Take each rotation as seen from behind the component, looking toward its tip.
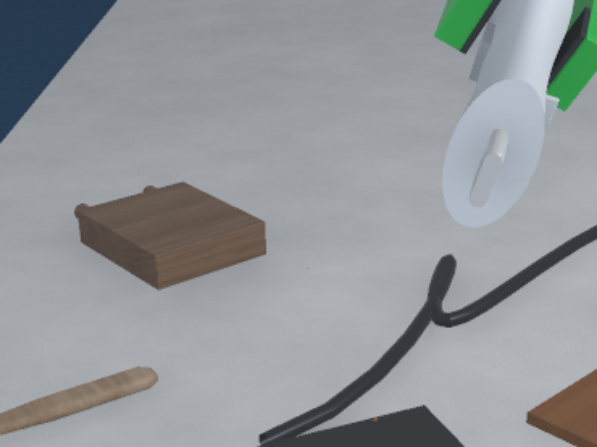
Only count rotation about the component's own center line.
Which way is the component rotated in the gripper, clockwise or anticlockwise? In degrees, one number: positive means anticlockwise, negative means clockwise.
-13
